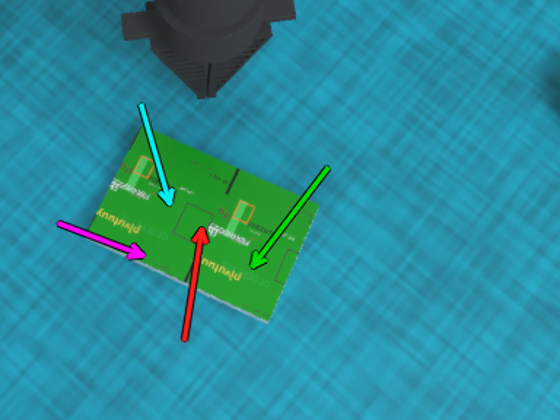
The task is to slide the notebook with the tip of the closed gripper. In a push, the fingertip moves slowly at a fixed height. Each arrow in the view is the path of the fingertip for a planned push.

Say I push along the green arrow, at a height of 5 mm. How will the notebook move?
It slides, and turns clockwise by about 35° (seen from above).
